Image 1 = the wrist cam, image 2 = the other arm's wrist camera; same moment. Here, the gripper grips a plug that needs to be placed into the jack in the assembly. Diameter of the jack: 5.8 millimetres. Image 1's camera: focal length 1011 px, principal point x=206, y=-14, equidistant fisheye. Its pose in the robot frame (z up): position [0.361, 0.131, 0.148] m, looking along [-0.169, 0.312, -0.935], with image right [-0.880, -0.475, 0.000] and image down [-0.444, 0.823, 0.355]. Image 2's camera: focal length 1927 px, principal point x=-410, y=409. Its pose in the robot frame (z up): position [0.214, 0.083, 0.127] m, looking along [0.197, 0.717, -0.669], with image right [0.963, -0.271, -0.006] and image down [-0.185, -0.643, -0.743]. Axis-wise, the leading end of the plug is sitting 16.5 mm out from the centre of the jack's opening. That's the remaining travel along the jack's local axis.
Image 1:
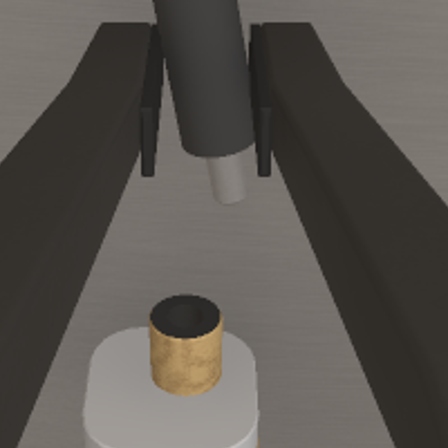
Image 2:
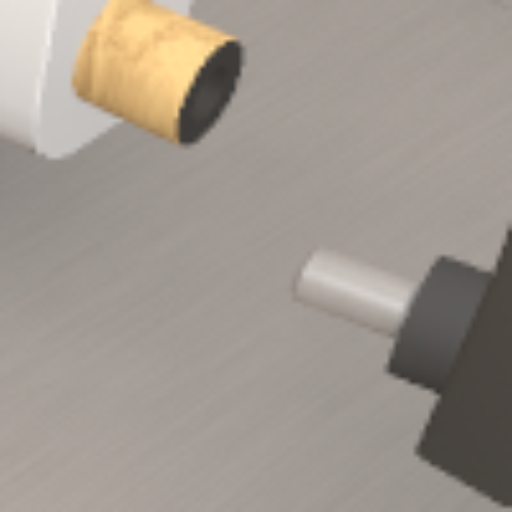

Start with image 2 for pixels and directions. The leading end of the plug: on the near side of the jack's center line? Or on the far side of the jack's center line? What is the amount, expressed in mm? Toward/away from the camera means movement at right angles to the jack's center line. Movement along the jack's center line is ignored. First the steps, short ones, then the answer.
Image 2: tip at x=299, y=270, jack at x=209, y=93
Image 1: tip at x=231, y=198, jack at x=185, y=316
Let g be the gap along the axis, d the offset away from image 2's camera, and s the offset downward in image 2
s ≈ 11.4 mm
In image 2 it looks 15.0 mm out along the axis: 0.93 g + 0.37 d - 0.01 s = 15.0
In image 1 it looks 7.4 mm across the axis (right is positive): -0.8 d + 0.6 s = 7.4
Solving: g = 16.5 mm, d = -0.7 mm
=> 0.7 mm to the near side
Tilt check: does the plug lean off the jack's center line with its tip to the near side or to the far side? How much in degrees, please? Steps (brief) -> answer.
Tip at x=299, y=270
10 mm back along its center line: x=404, y=310
If it were straight, that would be at x=396, y=318
The difference has a component of 4.0 px to the far side
At about 2.87 px/mm, that's 4.0 / 2.87 = 1.4 mm
Its back end leans asin(1.4 / 10) = 8° that way, so its tip points to the near side
=> 8° to the near side
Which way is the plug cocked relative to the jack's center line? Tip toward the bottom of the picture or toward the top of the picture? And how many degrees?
5° down
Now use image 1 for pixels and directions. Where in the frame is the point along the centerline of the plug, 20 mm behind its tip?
x=210, y=84
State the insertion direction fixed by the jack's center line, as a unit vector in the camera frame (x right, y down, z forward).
[0.00, 0.93, 0.35]
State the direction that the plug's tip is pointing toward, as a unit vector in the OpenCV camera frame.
[0.16, 0.92, 0.34]
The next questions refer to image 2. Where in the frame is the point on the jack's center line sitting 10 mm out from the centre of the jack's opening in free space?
x=300, y=134
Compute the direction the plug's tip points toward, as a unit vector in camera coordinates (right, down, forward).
[-0.80, -0.40, 0.44]
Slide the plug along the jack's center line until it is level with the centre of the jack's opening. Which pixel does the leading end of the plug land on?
x=151, y=197
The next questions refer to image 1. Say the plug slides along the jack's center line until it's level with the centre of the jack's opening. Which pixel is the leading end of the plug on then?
x=230, y=282
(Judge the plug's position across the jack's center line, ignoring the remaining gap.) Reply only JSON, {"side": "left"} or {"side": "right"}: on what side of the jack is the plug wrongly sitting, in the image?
{"side": "right"}
